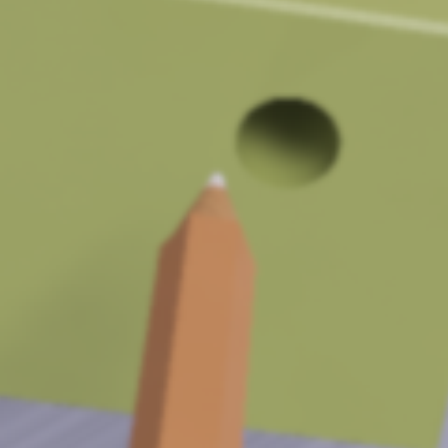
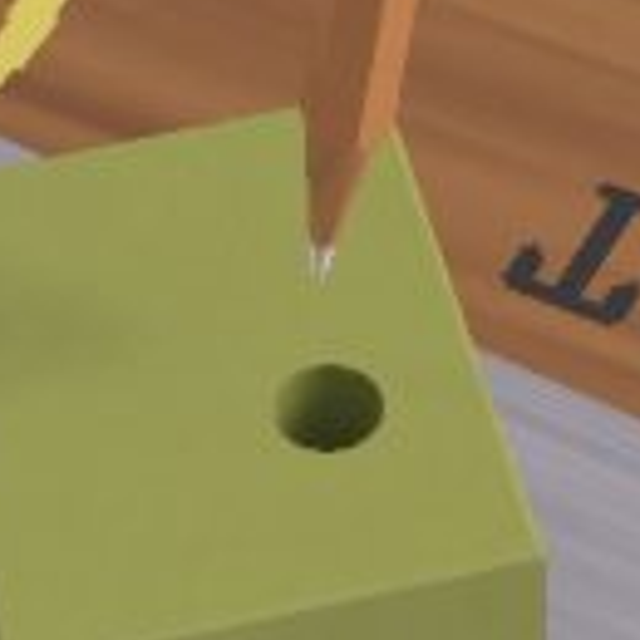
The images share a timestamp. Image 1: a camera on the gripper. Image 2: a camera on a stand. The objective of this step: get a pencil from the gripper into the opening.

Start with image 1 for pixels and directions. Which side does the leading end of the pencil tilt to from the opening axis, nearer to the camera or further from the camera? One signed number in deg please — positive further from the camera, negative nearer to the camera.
+11

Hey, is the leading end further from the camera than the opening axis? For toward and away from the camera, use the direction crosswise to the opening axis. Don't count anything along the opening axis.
No

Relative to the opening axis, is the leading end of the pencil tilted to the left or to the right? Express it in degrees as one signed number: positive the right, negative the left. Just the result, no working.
+1

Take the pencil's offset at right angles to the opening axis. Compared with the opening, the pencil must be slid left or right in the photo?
Right

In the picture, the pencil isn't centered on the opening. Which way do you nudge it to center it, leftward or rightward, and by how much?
Rightward, 6 mm
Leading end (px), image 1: (216, 178)
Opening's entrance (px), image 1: (287, 142)
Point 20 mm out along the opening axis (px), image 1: (287, 273)
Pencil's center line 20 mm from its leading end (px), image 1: (205, 272)
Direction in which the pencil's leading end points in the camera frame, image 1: [0.01, -0.41, 0.91]
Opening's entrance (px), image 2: (327, 408)
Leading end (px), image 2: (316, 278)
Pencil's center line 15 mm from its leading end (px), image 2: (341, 138)
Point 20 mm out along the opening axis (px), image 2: (319, 240)
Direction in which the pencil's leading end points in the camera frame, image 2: [-0.15, 0.71, 0.69]
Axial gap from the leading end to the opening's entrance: 9 mm
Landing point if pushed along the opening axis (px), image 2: (319, 350)
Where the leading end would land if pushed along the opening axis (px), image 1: (218, 124)

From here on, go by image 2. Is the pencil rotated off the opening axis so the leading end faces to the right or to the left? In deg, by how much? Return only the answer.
Left, 10 deg

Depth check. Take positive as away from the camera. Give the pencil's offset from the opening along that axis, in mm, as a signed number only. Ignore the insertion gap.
+6
